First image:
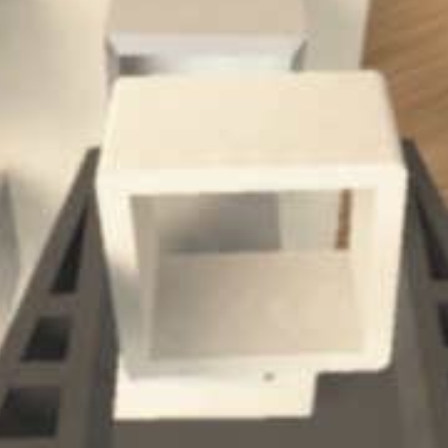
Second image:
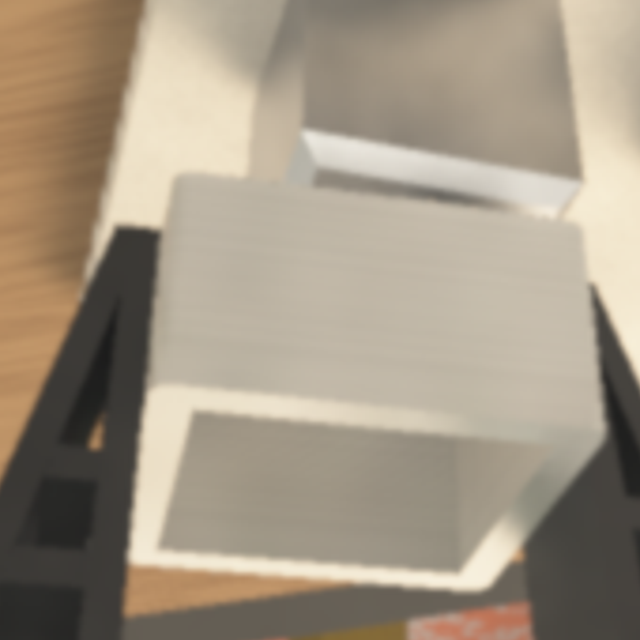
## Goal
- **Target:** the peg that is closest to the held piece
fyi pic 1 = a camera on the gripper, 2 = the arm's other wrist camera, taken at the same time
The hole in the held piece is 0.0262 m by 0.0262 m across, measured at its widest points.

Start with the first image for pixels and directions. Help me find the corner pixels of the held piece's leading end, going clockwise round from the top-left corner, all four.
(112, 76), (384, 69), (371, 265), (137, 273)

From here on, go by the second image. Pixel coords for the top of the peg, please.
(404, 261)

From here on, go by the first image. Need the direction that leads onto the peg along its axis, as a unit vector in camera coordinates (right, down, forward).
[-0.06, -0.62, 0.78]

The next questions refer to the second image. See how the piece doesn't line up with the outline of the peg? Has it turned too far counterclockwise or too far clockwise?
counterclockwise

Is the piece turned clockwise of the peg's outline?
No.

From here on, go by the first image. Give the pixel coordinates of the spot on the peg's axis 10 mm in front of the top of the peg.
(203, 173)

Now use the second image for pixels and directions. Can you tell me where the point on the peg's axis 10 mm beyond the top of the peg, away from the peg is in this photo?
(406, 353)

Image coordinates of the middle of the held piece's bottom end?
(345, 302)

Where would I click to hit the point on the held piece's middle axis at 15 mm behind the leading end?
(342, 464)

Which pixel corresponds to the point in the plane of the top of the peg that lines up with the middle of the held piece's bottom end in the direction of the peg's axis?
(345, 231)

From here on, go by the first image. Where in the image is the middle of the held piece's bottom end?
(252, 178)

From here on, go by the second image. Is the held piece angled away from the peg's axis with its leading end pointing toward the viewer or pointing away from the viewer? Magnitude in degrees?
toward, 4°

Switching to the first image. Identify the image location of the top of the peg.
(204, 122)

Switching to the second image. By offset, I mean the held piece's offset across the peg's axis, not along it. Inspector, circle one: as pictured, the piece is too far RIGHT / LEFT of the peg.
Left

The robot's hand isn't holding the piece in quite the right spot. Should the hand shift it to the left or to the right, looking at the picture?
It should shift it to the right.

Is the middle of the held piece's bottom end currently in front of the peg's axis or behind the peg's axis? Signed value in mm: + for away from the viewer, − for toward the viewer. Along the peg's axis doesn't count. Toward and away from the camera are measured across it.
-4.6

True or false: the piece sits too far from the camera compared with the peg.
False

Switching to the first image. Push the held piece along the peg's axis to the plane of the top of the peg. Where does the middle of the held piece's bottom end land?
(251, 139)

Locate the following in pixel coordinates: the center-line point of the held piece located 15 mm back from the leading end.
(254, 260)
